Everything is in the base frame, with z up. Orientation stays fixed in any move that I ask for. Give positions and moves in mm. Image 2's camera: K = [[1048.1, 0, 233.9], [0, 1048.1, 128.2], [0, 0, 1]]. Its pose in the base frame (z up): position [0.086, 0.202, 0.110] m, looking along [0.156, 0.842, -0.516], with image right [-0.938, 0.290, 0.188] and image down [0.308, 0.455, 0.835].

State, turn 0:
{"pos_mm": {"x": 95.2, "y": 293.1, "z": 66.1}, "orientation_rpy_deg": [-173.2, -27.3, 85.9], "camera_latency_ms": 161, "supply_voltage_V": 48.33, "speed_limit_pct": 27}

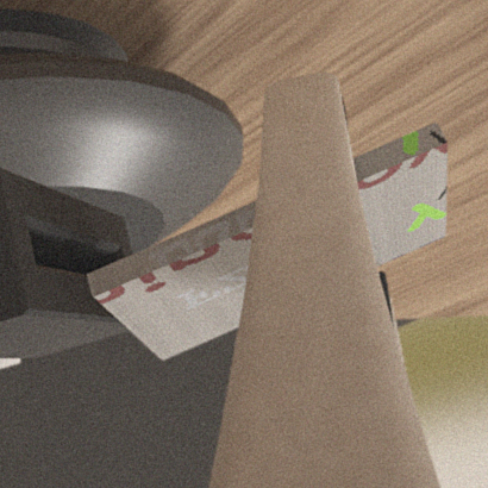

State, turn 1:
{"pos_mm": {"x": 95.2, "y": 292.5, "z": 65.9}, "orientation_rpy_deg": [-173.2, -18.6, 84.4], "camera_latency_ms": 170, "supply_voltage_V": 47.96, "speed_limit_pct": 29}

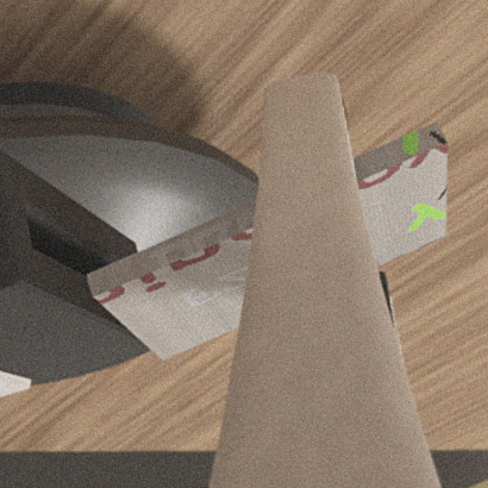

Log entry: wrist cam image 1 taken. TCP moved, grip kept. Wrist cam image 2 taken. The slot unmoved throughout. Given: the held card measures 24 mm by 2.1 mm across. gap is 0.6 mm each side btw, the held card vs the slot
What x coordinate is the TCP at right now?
95.2
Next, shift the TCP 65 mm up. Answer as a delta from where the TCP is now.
{"x": 0.0, "y": 0.0, "z": 65.0}
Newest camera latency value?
170 ms
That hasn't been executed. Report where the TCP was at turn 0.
{"x": 95.2, "y": 293.1, "z": 66.1}
